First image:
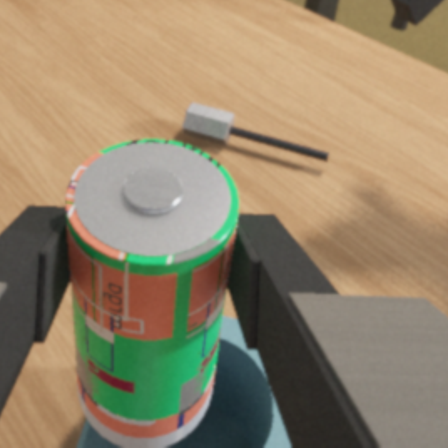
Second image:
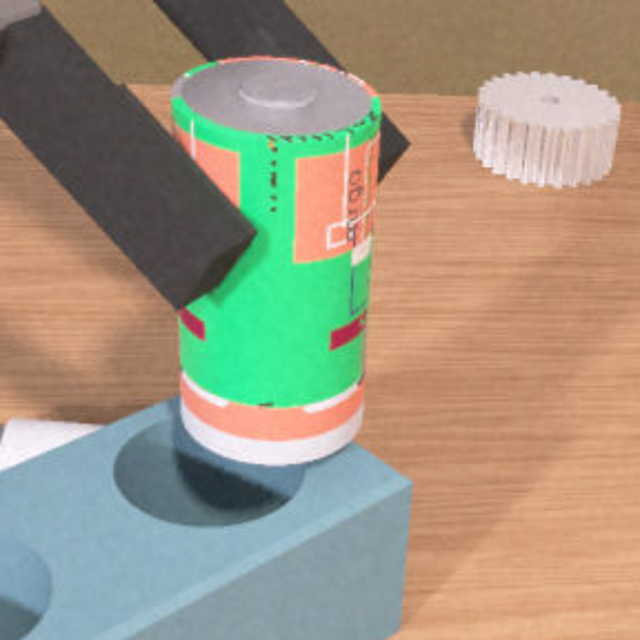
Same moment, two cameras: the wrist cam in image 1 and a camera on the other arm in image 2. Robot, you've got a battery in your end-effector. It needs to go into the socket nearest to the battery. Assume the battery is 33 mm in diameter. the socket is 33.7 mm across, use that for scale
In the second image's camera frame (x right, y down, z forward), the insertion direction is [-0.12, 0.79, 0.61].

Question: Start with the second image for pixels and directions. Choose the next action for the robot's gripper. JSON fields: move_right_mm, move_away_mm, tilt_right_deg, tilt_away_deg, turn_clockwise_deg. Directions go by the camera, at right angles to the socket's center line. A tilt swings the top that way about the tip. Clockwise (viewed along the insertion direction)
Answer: {"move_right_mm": -11.1, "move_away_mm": -10.4, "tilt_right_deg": 0, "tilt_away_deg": 0, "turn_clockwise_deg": 0}
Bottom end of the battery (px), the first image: [145, 376]
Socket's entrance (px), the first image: [205, 398]
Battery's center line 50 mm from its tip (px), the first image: [151, 232]
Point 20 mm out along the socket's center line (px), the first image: [212, 350]
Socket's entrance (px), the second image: [210, 467]
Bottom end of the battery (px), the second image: [272, 412]
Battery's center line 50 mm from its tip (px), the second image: [276, 160]
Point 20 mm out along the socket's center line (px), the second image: [208, 373]
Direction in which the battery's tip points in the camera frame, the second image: [-0.12, 0.79, 0.60]
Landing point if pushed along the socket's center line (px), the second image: [272, 433]
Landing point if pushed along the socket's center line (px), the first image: [144, 387]
